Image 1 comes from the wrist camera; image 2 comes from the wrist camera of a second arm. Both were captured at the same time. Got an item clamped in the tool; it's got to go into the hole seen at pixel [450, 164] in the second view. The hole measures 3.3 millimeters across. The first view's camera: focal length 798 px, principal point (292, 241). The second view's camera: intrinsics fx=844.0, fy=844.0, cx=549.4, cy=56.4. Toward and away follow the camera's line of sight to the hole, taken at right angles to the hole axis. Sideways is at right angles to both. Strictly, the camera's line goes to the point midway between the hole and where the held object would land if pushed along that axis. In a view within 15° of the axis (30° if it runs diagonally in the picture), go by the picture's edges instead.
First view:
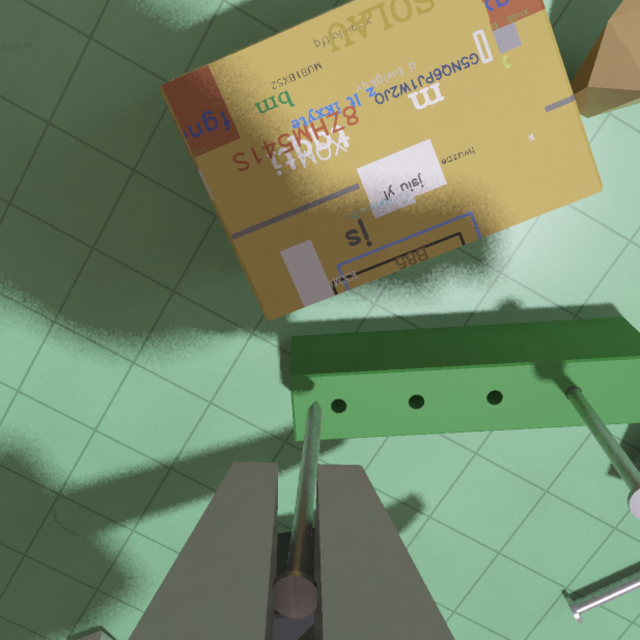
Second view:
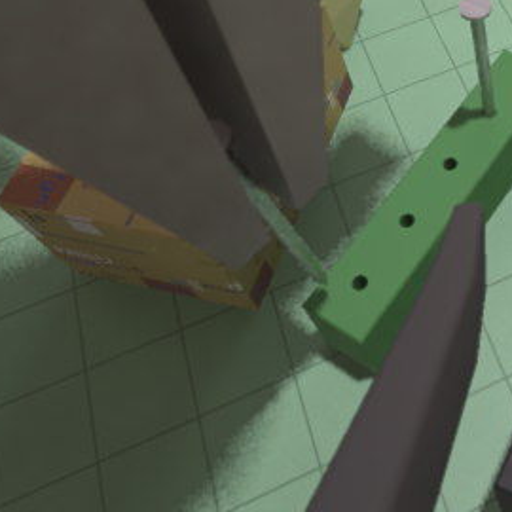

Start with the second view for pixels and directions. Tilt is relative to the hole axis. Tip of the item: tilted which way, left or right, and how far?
4° to the right
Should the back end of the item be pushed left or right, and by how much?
Right, 4°
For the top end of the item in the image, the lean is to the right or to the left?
left
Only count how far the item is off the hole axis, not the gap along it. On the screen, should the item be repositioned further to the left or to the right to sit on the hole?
It should be repositioned further to the right.
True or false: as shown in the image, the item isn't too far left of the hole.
False
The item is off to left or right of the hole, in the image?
Left
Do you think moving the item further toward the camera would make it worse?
Yes
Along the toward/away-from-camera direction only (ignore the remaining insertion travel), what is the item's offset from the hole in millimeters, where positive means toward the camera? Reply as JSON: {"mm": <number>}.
{"mm": 17.6}
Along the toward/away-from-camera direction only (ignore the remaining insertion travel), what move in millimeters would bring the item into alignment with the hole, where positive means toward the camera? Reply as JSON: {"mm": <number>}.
{"mm": -17.6}
